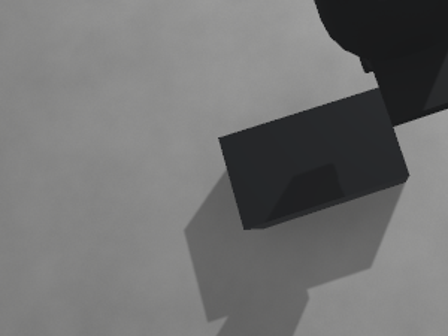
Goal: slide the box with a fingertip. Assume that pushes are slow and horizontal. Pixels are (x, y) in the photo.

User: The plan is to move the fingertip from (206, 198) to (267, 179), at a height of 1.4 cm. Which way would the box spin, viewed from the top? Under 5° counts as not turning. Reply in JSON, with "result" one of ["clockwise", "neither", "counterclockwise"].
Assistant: {"result": "neither"}
